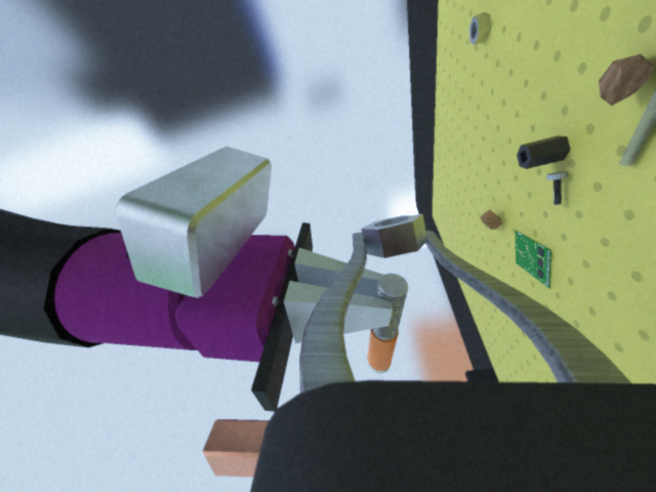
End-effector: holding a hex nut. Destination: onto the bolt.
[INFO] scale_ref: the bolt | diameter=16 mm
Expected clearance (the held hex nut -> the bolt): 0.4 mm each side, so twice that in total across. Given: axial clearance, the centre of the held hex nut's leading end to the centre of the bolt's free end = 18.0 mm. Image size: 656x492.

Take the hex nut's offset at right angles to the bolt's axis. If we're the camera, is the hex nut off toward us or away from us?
away from us
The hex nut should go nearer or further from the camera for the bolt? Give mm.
Nearer, 7.3 mm.
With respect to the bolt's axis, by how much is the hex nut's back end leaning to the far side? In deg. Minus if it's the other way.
24
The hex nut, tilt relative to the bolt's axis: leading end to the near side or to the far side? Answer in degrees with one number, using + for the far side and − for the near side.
-24
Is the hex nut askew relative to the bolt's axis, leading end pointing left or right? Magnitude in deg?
20 degrees right
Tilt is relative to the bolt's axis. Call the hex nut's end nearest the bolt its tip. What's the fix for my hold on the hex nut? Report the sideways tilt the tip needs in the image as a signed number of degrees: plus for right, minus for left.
-20°
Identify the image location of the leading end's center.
[396, 248]
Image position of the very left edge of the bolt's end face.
[378, 280]
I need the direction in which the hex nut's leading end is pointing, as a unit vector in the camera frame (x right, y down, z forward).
[0.25, 0.95, 0.20]
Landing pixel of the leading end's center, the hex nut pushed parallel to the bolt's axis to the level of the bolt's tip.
[392, 273]
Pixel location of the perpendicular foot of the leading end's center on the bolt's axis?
[397, 258]
